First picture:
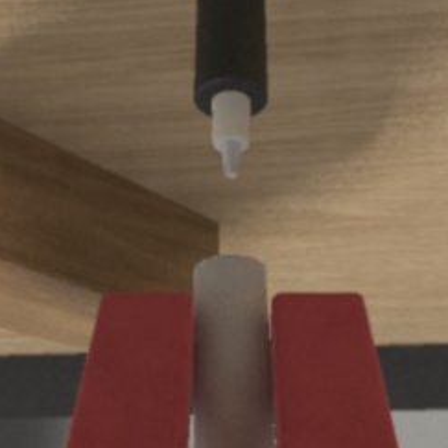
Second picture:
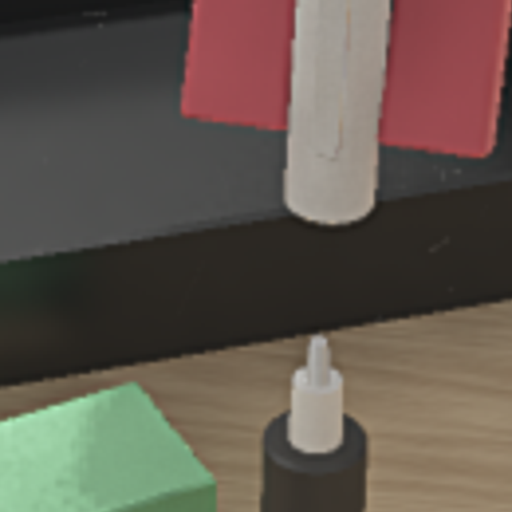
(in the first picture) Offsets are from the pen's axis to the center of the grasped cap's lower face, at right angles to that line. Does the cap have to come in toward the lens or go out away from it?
out
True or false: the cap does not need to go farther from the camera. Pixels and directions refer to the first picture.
False
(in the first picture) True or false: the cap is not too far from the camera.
True
